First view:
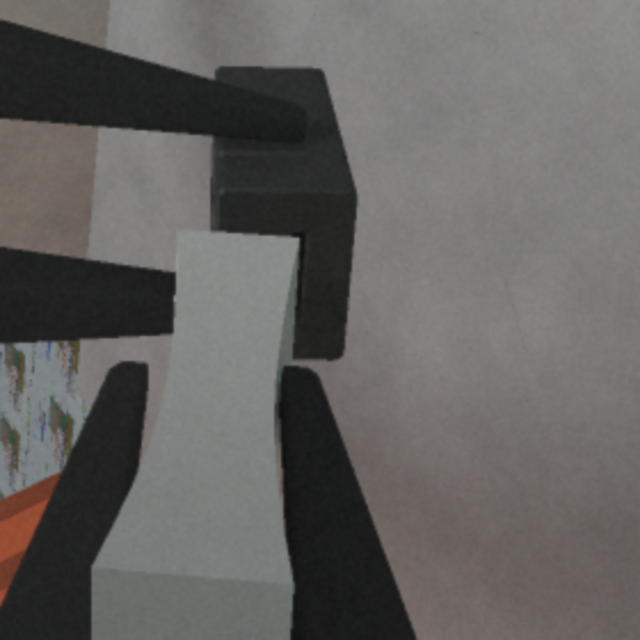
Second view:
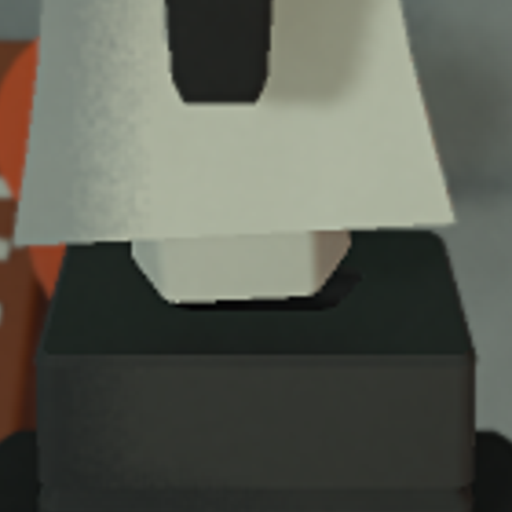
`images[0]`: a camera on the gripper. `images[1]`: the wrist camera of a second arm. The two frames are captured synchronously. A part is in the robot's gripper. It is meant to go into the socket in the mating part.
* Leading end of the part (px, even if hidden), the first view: (238, 290)
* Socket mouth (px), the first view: (282, 279)
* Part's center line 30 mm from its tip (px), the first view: (209, 527)
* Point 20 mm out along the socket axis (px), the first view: (299, 420)
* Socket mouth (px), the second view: (256, 287)
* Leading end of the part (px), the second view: (241, 276)
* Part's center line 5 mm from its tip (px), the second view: (235, 187)
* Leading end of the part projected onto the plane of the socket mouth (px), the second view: (241, 332)
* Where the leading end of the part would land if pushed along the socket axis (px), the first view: (237, 272)
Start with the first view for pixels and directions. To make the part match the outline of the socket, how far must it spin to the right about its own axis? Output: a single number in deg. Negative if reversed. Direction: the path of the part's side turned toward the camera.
0
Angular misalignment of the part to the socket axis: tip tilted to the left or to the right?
Right
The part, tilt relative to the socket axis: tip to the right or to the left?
Right
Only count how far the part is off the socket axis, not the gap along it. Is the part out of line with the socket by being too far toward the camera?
Yes
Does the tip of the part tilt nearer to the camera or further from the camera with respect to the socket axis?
Further
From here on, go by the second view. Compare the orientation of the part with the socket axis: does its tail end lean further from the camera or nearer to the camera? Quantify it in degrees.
Nearer, 6°
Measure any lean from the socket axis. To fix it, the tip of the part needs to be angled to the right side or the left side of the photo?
It needs to be angled to the left side.
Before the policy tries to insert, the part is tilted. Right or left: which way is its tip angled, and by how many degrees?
Right, 3 degrees
